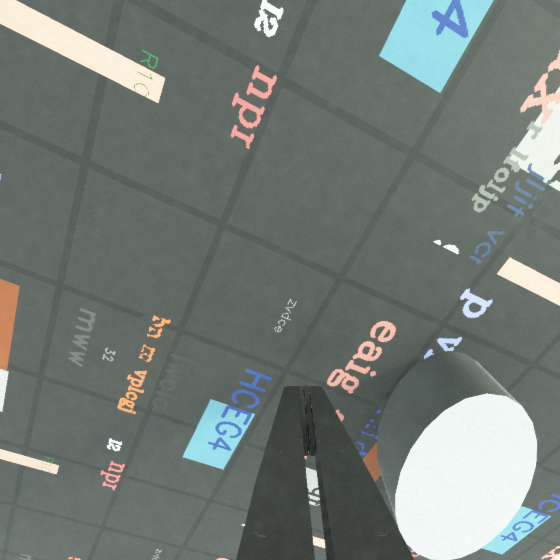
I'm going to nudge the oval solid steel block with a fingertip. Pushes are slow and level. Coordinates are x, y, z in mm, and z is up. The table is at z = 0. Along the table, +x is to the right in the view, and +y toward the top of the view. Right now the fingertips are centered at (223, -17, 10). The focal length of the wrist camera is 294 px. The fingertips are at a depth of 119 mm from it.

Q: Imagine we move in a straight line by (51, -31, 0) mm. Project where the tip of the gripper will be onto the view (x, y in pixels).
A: (415, 444)

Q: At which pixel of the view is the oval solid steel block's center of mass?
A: (446, 461)

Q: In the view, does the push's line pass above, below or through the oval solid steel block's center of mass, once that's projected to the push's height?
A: Through it

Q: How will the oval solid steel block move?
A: It slides along with almost no turn.
